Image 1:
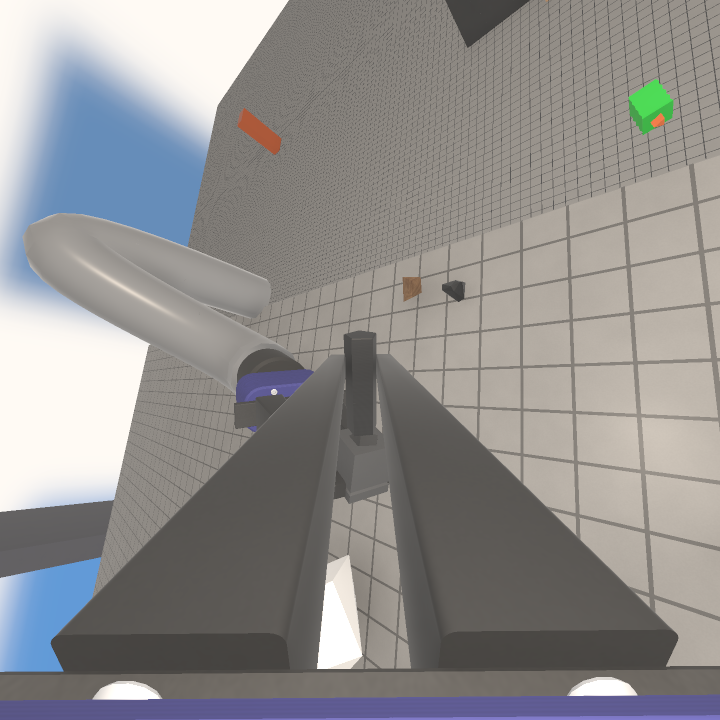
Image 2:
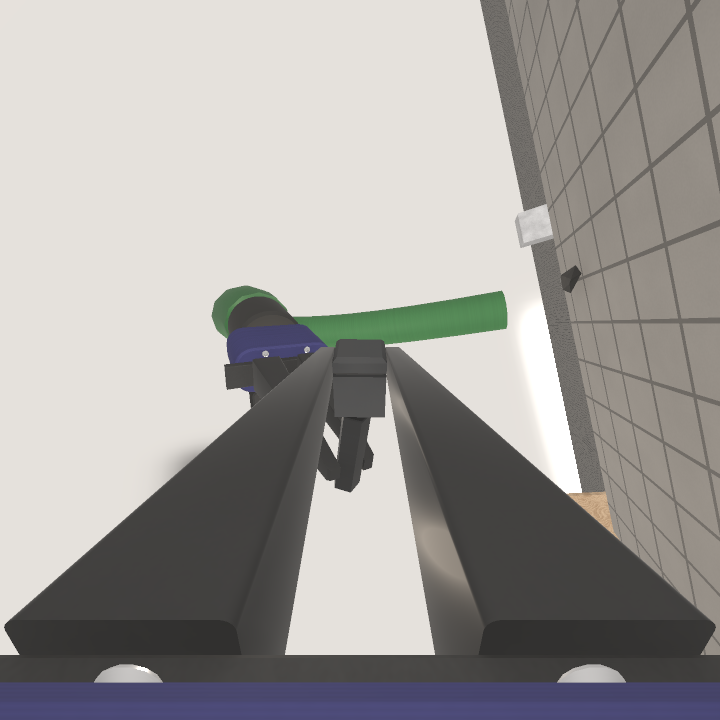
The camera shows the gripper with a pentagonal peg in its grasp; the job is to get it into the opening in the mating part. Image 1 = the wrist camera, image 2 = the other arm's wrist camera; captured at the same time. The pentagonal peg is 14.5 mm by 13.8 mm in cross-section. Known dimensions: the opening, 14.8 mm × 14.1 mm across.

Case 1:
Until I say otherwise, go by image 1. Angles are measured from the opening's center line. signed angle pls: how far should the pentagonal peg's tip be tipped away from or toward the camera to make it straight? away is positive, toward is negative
-3°

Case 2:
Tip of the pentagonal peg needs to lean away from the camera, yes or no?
No

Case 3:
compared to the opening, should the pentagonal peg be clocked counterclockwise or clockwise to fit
counterclockwise

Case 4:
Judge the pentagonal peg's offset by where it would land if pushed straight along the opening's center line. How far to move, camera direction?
1.1 mm away from the camera.

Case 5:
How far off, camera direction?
1.1 mm too close to the camera.

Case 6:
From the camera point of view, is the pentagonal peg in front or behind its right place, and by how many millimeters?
In front, 1.1 mm

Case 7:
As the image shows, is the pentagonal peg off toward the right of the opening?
No

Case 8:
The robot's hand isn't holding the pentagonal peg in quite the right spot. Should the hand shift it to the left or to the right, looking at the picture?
It should shift it to the right.

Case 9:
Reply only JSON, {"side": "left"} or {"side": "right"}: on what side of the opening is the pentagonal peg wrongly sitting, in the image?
{"side": "left"}

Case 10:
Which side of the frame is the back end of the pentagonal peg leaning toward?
Left
